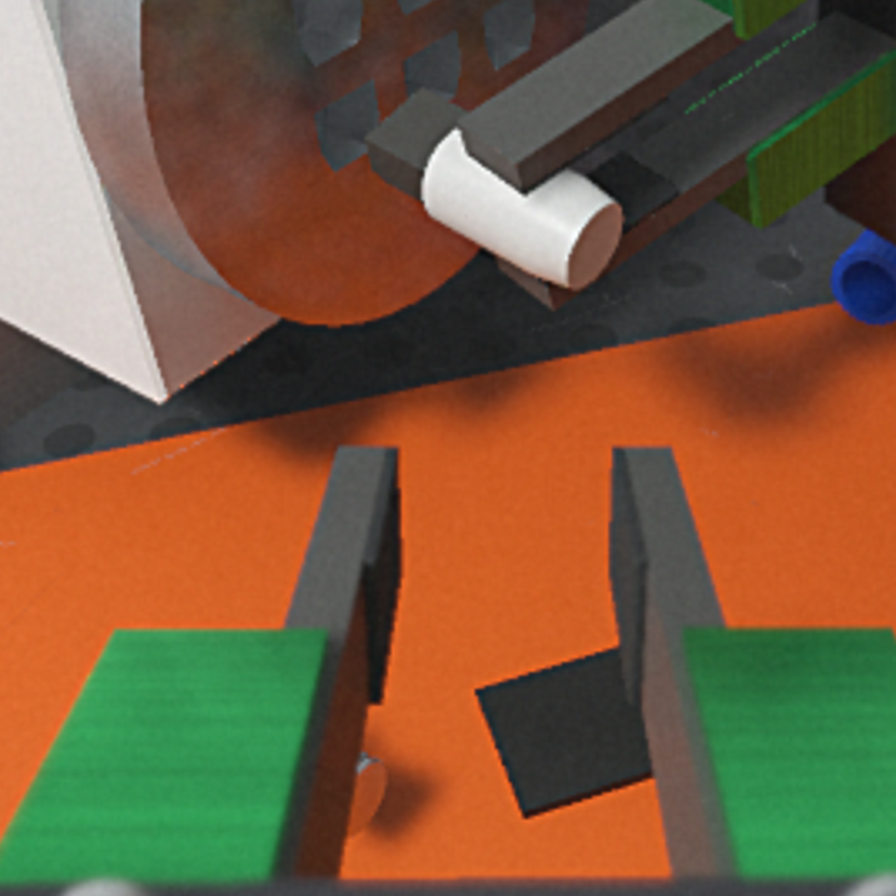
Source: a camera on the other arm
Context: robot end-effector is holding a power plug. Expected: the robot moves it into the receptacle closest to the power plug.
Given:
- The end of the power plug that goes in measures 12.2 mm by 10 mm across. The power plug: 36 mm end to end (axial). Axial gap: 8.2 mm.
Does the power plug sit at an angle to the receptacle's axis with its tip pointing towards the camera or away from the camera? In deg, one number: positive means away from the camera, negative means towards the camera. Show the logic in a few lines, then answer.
If it were straight, the power plug would be seen about 50° from end-on
It's seen about 56° from end-on
Its rear end leans 56 - 50 = 6° away from the camera, so its tip points towards the camera
=> -6
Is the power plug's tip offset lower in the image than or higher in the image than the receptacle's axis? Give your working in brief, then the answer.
Tip at (397, 138), receptacle at (349, 128)
Gap along the axis ≈ 8.2 mm
Pushed straight in, it lands at (356, 123)
Its miss has a component of 6.9 px up in the image
Scale that way ≈ 7.01 px/mm
Offset = 6.9 / 7.01 = 1.0 mm
=> higher
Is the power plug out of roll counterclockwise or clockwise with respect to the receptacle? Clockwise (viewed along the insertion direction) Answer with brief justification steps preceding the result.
Across its tip, its midline runs from (369, 163) to (425, 113)
Matched to the receptacle, that would run from (368, 156) to (425, 120)
So it's rolled about 12° counterclockwise
=> counterclockwise
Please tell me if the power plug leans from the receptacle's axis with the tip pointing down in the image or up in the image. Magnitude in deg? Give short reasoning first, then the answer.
Tip at (397, 138)
30 mm back along its center line: (562, 228)
If it were straight, that would be at (564, 197)
The difference has a component of 30.2 px down in the image
At about 7.6 px/mm, that's 30.2 / 7.6 = 4.0 mm
Its rear end leans asin(4.0 / 30) = 8° that way, so its tip points up in the image
=> 8° up
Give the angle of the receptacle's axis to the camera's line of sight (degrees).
49
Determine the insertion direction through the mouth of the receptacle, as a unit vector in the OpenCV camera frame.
[-0.79, -0.39, 0.48]
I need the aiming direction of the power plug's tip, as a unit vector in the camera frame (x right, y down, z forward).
[-0.78, -0.51, 0.37]
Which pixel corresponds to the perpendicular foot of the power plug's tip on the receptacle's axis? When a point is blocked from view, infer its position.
(390, 143)
